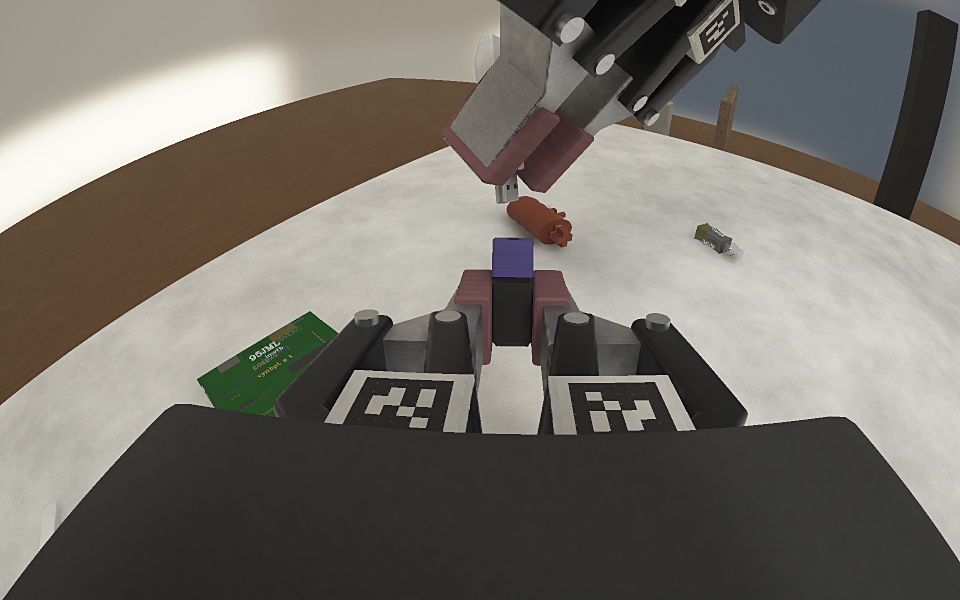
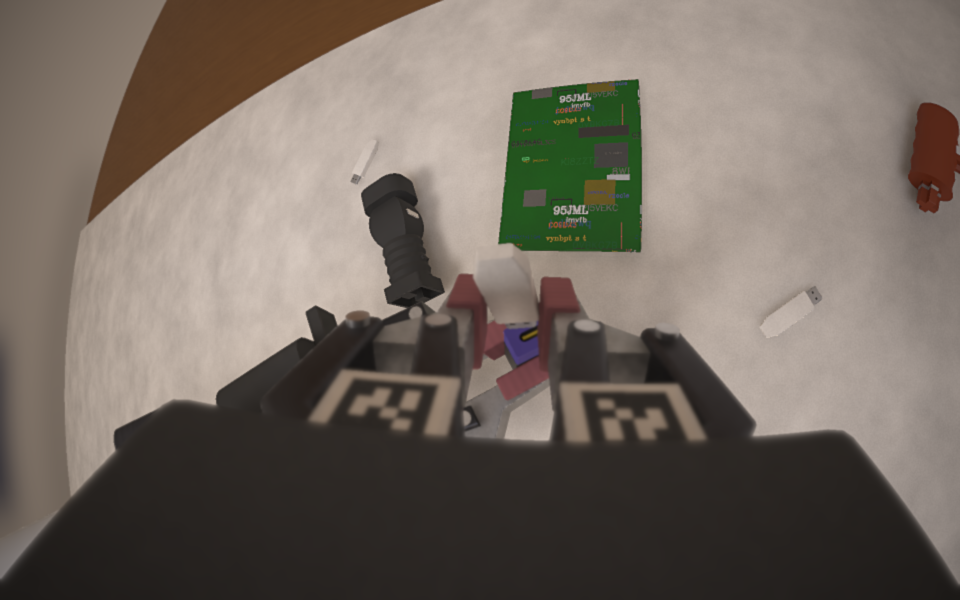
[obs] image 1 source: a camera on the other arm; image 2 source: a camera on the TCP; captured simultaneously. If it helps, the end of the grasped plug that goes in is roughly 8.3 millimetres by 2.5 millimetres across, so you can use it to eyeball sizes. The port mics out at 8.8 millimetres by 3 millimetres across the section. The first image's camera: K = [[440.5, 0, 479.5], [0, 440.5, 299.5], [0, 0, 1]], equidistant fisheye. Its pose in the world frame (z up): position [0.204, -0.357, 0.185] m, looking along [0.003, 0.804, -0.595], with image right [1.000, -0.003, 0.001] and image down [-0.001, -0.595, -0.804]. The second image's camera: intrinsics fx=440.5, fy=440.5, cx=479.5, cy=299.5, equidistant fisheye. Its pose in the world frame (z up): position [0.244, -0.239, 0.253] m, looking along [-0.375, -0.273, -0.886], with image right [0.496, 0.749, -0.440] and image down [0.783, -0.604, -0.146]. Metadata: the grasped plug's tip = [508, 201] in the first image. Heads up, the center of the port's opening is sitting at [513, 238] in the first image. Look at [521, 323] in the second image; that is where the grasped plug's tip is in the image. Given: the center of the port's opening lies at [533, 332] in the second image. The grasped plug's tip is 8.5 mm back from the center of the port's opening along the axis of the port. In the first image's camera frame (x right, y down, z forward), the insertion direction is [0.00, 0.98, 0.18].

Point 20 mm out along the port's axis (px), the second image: [537, 305]
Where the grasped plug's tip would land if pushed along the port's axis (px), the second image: [520, 334]
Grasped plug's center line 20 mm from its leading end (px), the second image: [509, 291]
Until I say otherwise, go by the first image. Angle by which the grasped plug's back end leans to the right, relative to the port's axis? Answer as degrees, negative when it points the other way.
-5
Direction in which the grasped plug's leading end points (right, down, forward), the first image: [0.09, 0.95, 0.30]
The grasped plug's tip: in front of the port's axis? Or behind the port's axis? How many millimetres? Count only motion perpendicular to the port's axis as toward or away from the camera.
3.5 mm in front
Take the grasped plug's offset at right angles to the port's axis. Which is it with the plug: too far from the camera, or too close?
Too close to the camera, 3.5 mm.
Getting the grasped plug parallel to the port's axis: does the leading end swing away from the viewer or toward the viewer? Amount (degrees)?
7° toward
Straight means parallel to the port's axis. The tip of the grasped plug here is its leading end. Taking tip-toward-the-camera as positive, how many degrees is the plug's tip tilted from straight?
-7 degrees
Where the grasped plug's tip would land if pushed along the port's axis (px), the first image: [507, 239]
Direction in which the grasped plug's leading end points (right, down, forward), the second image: [0.21, 0.41, 0.89]
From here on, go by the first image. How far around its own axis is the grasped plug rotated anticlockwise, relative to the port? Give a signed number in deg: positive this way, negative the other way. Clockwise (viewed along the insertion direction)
-26
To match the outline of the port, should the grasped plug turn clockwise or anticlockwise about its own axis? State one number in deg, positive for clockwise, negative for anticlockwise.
-26
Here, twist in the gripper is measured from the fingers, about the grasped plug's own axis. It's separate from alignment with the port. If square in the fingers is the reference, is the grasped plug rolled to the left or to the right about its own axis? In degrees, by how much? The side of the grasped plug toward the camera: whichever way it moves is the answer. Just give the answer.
3° right
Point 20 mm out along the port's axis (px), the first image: [513, 153]
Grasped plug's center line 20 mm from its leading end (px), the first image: [500, 113]
